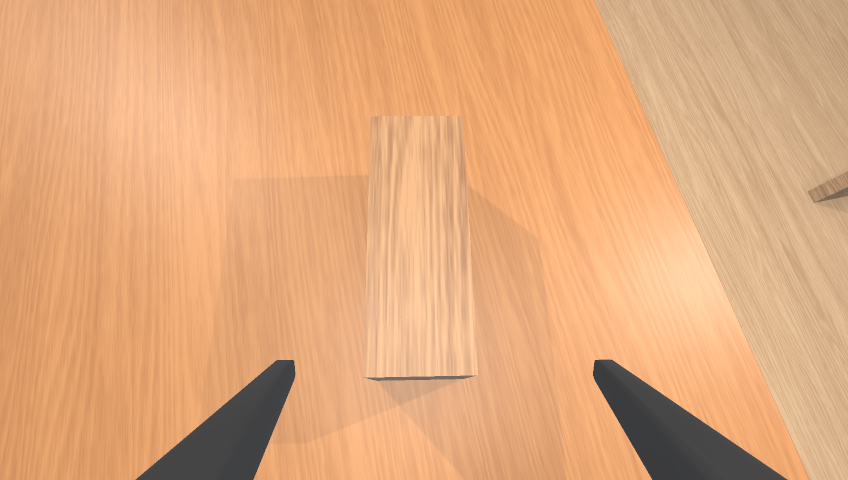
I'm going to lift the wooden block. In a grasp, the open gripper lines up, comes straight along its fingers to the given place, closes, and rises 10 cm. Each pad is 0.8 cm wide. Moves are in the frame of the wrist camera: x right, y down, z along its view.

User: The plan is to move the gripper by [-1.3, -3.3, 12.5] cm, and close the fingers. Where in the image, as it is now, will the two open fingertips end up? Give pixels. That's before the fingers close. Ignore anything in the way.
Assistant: [333, 258] and [497, 259]

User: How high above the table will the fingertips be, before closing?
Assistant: 5.1 cm

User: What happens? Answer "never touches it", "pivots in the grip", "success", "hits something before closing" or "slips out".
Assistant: success
